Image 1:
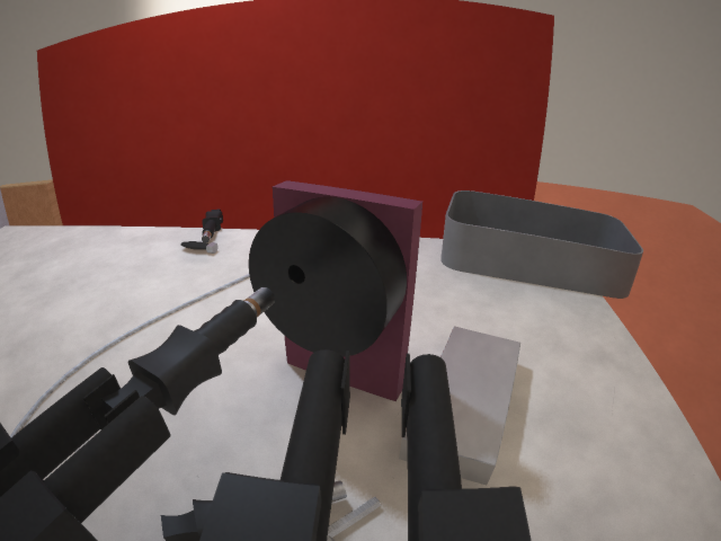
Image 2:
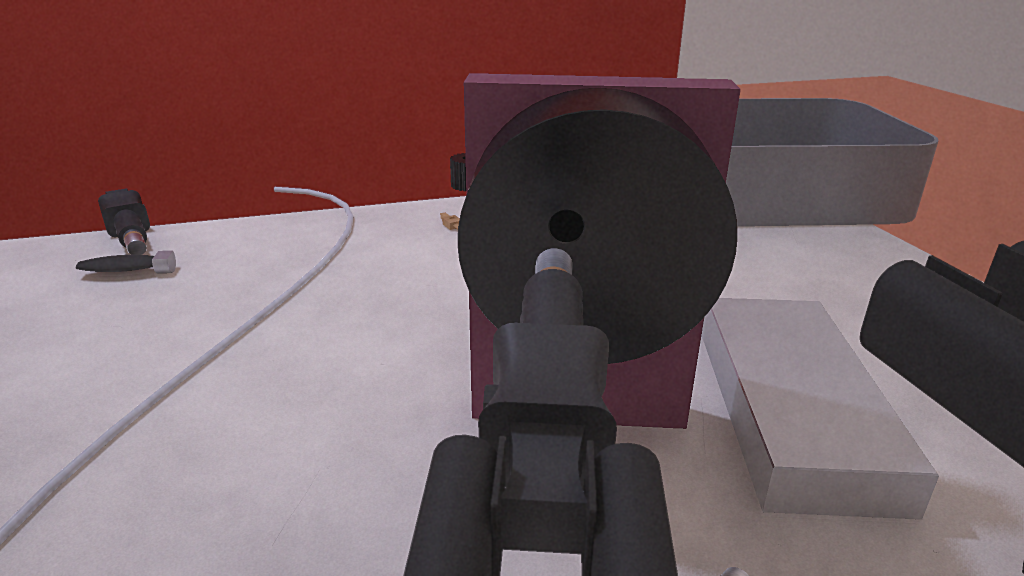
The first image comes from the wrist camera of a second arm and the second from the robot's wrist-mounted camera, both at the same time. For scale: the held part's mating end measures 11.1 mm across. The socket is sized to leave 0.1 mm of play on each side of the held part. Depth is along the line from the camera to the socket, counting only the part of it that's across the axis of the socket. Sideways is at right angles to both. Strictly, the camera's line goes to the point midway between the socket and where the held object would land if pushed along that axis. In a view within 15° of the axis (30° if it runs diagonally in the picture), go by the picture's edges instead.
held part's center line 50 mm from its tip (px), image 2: (550, 354)
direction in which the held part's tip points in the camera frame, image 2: [0.07, -0.47, 0.88]
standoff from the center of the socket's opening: 23.5 mm
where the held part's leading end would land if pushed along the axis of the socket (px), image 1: (291, 277)
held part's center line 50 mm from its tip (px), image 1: (203, 345)
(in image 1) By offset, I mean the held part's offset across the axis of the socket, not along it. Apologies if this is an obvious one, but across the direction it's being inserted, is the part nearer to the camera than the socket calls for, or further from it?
further
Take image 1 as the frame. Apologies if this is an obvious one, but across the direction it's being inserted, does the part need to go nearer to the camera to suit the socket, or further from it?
nearer
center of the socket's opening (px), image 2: (566, 226)
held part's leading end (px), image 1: (267, 295)
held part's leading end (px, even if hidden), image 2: (554, 264)
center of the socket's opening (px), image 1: (296, 274)
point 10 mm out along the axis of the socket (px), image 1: (286, 282)
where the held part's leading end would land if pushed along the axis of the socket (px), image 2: (555, 233)
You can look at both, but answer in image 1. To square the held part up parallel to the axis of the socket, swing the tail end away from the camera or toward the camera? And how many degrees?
0°
